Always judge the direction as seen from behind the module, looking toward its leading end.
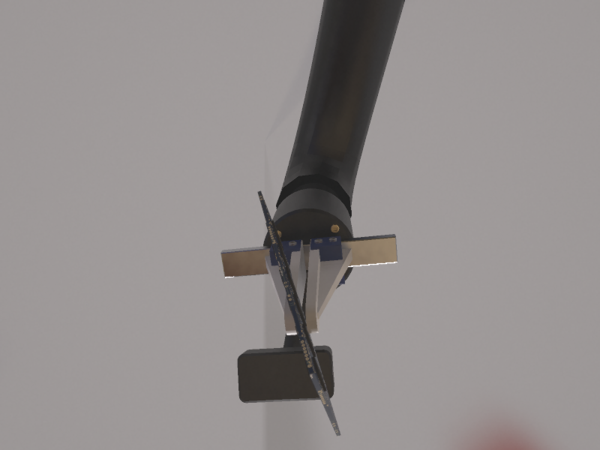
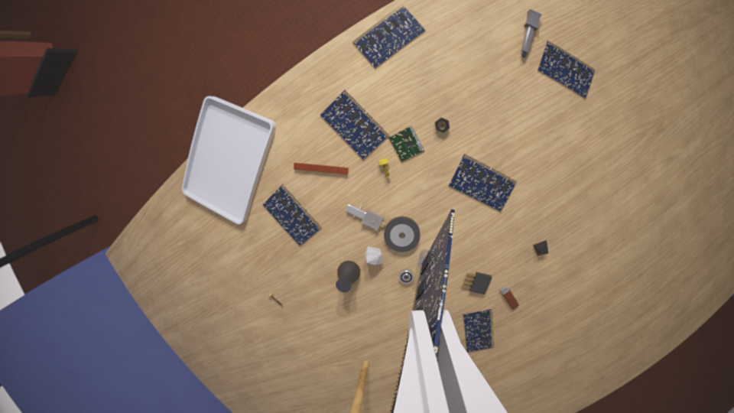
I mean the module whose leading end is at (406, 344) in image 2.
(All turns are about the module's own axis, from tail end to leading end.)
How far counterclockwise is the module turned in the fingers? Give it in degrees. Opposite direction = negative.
-13.2

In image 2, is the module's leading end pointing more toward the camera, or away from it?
away
